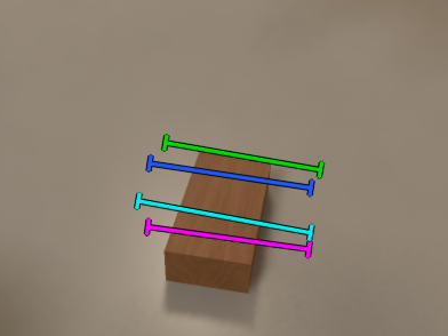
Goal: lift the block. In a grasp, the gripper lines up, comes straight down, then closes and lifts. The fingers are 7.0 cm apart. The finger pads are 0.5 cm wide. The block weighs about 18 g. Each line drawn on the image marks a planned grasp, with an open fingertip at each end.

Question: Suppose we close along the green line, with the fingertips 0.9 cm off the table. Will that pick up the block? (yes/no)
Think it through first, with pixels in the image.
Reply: Open fingertips: (165, 142) and (320, 169)
Way in: clear.
Between the pads: nothing. They close 0.4 cm to the side of it.
Answer: no
